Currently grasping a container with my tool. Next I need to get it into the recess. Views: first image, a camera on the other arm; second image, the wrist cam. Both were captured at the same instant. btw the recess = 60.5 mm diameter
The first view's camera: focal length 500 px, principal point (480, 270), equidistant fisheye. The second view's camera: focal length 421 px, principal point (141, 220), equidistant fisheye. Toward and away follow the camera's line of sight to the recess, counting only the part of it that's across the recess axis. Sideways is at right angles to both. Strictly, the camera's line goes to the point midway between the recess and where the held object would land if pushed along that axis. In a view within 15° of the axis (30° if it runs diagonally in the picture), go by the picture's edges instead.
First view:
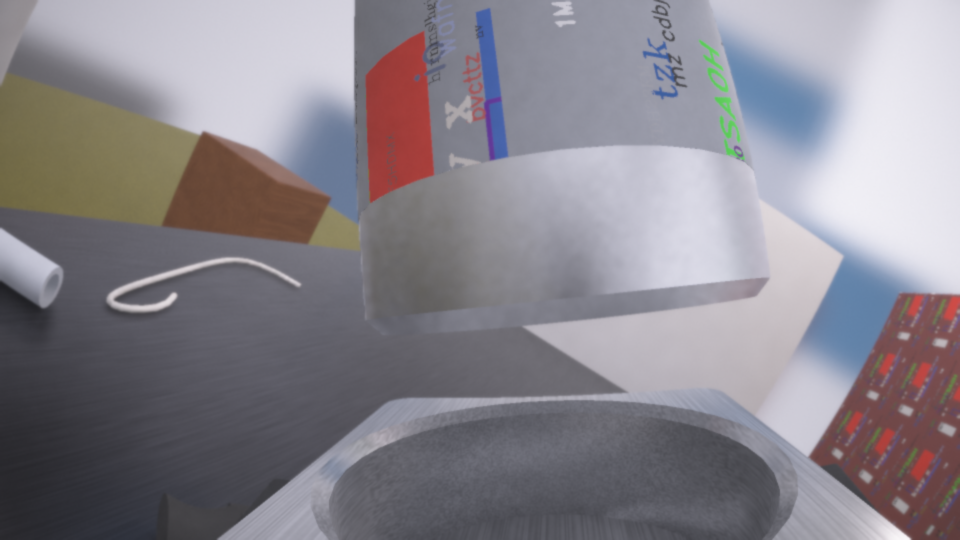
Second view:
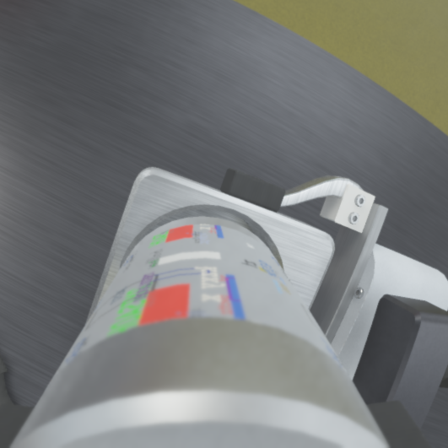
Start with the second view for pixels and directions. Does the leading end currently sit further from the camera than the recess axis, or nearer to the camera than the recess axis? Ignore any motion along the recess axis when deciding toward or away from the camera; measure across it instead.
nearer

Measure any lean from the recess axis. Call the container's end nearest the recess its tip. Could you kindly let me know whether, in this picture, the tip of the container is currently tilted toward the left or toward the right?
The tip is tilted toward the right.

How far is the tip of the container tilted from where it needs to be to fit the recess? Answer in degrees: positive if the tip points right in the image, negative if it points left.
+6°
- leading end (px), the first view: (570, 316)
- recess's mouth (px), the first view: (554, 463)
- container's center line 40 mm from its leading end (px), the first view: (536, 52)
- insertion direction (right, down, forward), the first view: [0.05, 1.00, 0.01]
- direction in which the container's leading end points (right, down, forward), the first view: [0.09, 0.99, -0.09]
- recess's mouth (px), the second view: (202, 290)
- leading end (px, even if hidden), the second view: (200, 297)
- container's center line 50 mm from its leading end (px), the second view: (200, 378)
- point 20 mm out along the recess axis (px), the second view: (209, 309)
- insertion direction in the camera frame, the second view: [0.02, -0.16, 0.99]
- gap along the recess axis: 19.6 mm
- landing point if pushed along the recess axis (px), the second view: (194, 280)
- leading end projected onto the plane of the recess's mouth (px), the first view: (572, 451)
